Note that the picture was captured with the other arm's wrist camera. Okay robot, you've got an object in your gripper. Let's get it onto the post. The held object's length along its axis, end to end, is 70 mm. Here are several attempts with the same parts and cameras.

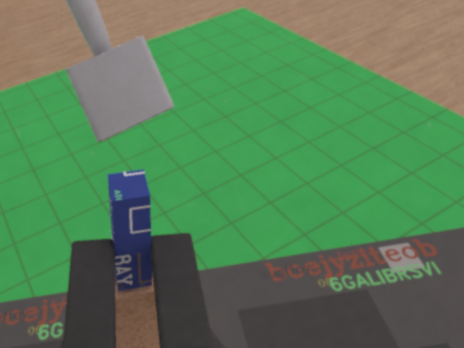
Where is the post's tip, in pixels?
(128, 184)
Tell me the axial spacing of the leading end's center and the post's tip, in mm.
16.5 mm

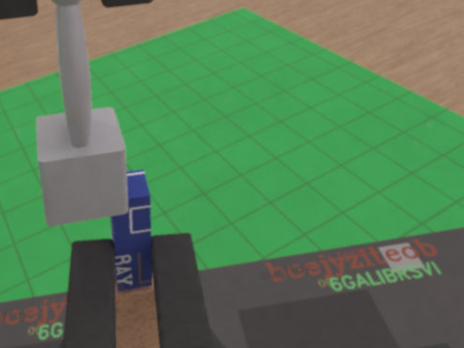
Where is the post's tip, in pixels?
(128, 184)
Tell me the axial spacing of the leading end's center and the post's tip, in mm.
0.9 mm

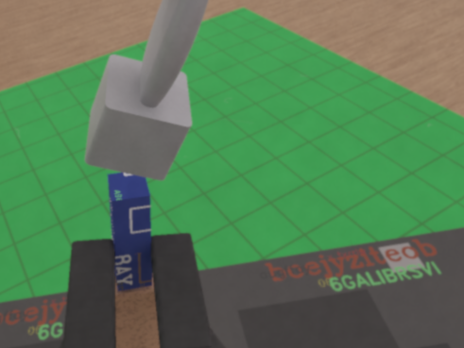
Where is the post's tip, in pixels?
(128, 184)
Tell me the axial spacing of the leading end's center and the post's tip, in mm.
12.0 mm

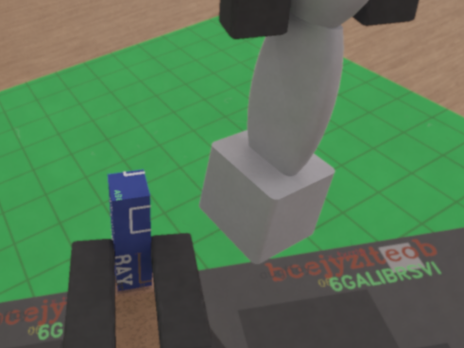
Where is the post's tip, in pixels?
(128, 184)
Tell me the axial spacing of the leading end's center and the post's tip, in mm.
1.6 mm

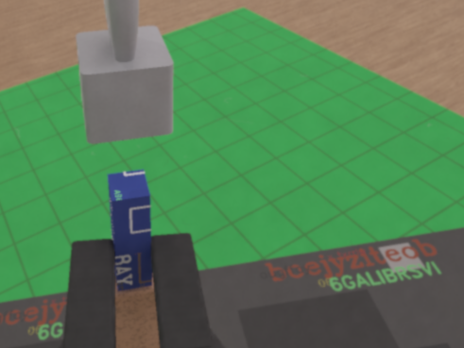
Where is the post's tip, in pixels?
(128, 184)
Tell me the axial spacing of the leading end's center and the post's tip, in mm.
19.6 mm

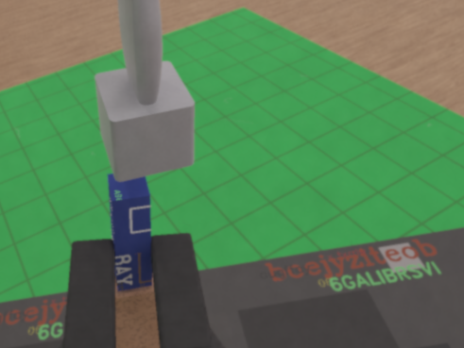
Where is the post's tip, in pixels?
(128, 184)
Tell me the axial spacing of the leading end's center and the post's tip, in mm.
9.5 mm

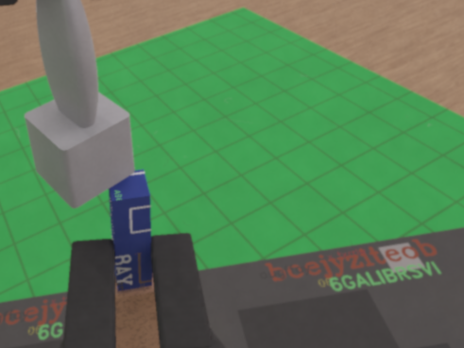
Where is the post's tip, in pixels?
(128, 184)
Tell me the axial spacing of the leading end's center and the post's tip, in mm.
1.6 mm

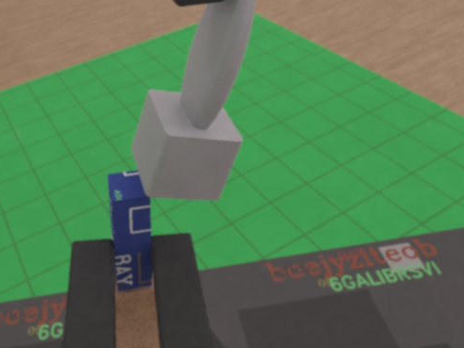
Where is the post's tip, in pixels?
(128, 184)
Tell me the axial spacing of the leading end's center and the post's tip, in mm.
2.6 mm
